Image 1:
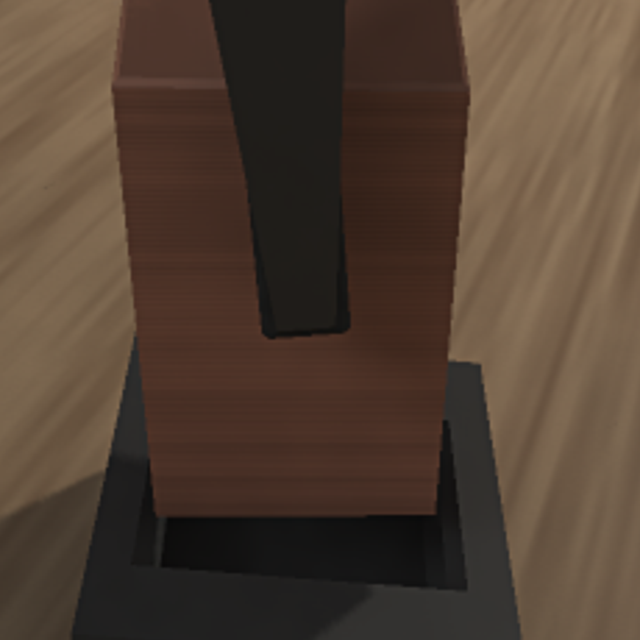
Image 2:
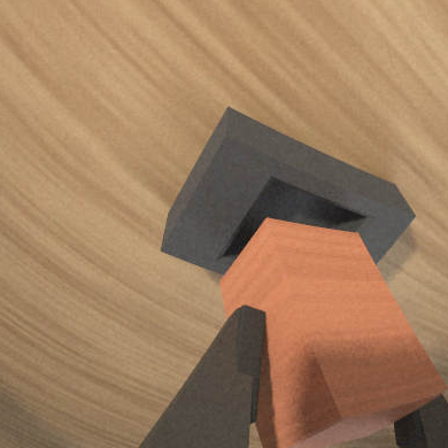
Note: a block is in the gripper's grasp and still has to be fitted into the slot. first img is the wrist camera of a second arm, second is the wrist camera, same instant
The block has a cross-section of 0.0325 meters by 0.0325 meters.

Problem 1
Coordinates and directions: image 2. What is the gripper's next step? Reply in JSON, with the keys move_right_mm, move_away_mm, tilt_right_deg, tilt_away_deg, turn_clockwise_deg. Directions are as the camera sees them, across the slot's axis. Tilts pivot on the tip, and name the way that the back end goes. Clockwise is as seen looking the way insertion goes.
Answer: {"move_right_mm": 3.3, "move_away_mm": 0.4, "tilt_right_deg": -7, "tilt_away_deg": -11, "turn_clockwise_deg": 2}
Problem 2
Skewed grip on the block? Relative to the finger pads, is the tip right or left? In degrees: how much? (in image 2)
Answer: left, 19 degrees
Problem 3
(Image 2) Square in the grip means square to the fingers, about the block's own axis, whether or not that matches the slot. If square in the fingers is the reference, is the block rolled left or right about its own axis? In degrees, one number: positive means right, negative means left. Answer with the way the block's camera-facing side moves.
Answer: 1
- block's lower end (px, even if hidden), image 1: x=295, y=424
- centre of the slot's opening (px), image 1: x=304, y=486
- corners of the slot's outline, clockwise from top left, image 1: x=174, y=403, x=435, y=427, x=450, y=580, x=150, y=556
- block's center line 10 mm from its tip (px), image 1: x=294, y=362
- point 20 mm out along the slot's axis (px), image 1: x=318, y=344
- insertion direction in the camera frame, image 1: [-0.13, 0.80, 0.58]
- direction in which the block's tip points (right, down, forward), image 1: [-0.05, 0.66, 0.75]
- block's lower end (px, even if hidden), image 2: x=288, y=258
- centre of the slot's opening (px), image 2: x=295, y=242
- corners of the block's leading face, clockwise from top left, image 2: x=267, y=217, x=354, y=232, x=304, y=288, x=221, y=279
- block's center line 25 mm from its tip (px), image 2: x=313, y=326
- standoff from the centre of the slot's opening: 7.2 mm
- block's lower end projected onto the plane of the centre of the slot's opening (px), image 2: x=285, y=243
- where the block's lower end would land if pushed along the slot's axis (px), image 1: x=290, y=473
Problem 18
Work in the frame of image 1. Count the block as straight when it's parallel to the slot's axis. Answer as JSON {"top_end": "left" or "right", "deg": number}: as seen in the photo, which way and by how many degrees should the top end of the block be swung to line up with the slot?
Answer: {"top_end": "right", "deg": 4}
